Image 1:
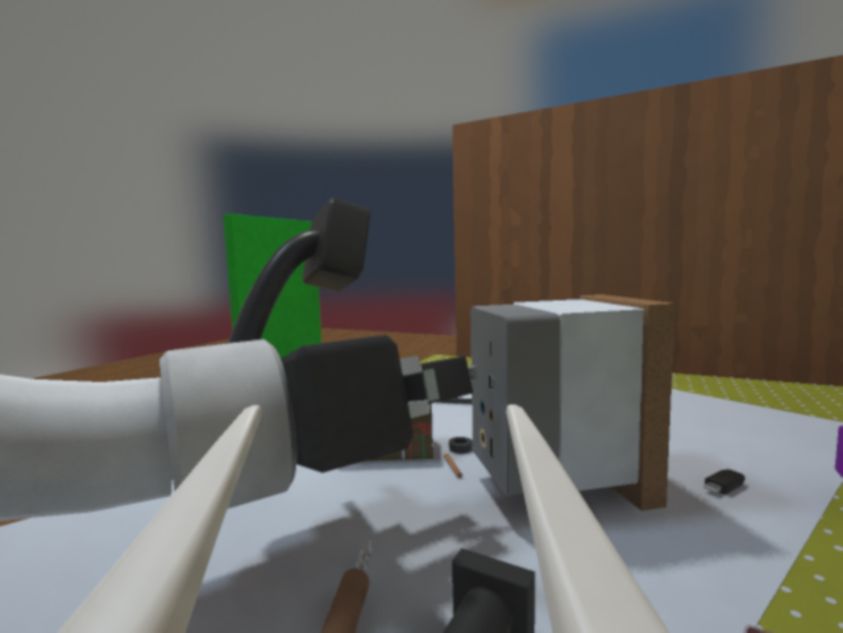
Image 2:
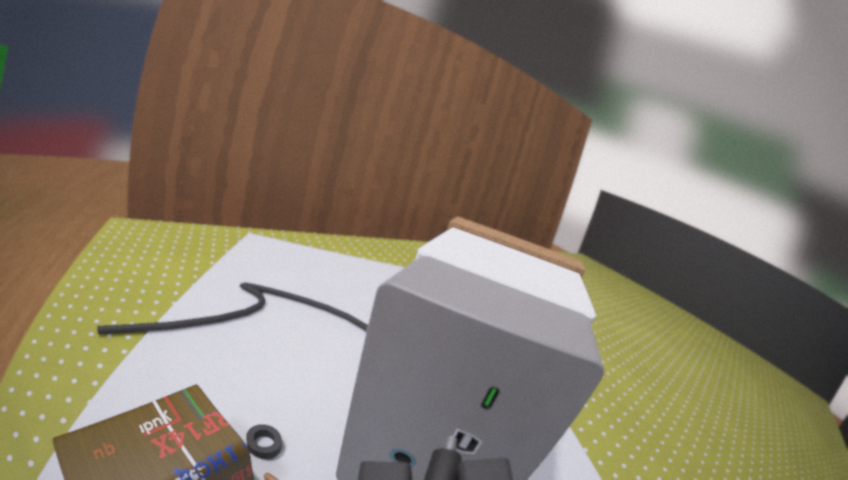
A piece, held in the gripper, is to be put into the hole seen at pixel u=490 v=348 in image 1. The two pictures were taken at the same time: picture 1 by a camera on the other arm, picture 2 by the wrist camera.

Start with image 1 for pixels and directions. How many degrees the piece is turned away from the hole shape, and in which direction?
17° counterclockwise
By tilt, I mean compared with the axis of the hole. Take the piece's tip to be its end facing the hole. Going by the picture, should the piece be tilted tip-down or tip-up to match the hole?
tip-down
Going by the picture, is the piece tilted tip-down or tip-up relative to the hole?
tip-up
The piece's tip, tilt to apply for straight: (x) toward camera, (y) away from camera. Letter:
x
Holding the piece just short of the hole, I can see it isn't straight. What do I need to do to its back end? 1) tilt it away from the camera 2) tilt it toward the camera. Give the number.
1
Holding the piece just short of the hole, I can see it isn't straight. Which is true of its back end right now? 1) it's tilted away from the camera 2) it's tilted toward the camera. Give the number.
2
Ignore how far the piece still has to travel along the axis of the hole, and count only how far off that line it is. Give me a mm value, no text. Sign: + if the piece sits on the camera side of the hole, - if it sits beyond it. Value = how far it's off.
-7.6
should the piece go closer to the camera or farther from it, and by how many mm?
closer to the camera, 7.6 mm
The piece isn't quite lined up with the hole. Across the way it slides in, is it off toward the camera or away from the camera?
away
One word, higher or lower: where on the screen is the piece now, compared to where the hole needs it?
lower
